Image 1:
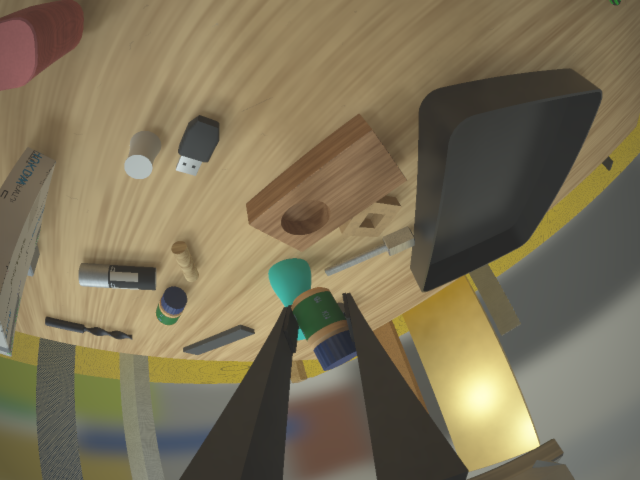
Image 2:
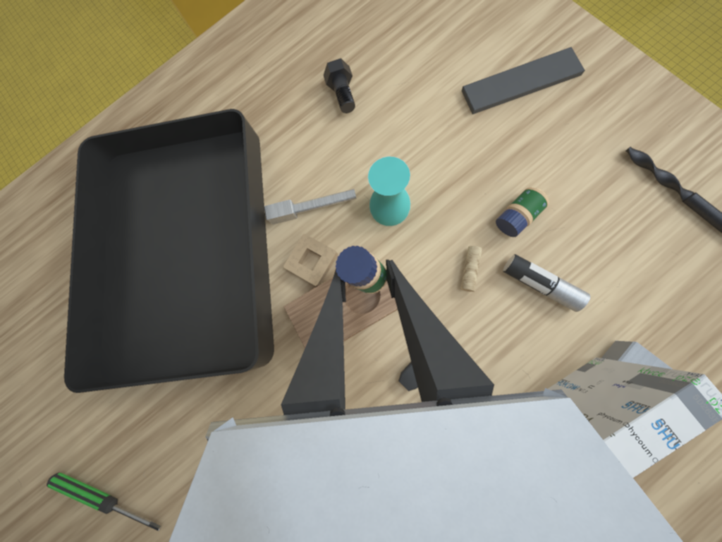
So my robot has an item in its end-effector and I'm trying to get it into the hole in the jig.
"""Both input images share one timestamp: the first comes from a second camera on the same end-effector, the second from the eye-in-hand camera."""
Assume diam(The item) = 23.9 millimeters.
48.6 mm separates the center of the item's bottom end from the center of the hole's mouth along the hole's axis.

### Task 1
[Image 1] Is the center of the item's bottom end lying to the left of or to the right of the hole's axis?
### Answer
left

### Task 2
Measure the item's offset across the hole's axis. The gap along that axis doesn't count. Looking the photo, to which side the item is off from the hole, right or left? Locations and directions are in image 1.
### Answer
Left

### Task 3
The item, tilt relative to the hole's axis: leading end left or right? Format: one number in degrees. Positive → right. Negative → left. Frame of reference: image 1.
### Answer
-11

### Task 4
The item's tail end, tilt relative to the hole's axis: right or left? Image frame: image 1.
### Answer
right

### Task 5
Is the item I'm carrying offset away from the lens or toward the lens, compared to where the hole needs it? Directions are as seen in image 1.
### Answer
It's offset away from the lens.

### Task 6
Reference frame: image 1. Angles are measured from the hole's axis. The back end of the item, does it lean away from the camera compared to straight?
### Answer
Yes

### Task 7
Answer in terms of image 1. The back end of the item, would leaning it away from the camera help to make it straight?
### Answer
No
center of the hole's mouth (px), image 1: (306, 218)
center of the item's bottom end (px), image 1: (309, 297)
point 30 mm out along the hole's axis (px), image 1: (318, 257)
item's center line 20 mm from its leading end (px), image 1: (325, 328)
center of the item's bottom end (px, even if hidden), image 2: (371, 277)
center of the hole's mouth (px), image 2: (361, 294)
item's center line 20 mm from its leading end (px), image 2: (363, 271)
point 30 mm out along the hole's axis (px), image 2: (357, 290)
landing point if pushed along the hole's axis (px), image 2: (375, 286)
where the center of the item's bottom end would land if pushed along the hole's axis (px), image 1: (290, 231)

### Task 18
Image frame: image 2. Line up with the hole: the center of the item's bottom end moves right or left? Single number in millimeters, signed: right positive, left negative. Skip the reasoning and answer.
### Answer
-11.9

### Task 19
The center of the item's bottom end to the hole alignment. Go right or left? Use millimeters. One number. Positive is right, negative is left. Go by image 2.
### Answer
-11.9
